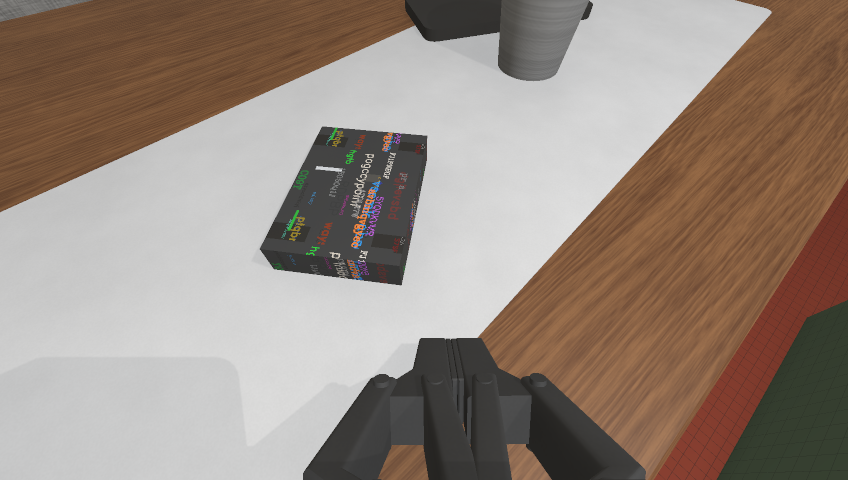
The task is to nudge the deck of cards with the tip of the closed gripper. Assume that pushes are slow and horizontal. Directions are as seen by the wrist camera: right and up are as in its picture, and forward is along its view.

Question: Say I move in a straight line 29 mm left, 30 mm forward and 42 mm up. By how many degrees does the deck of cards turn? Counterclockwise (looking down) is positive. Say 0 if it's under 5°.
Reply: 0

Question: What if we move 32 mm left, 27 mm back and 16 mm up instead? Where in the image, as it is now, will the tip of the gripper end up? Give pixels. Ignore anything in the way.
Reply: (349, 335)

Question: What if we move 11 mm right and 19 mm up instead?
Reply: (479, 307)
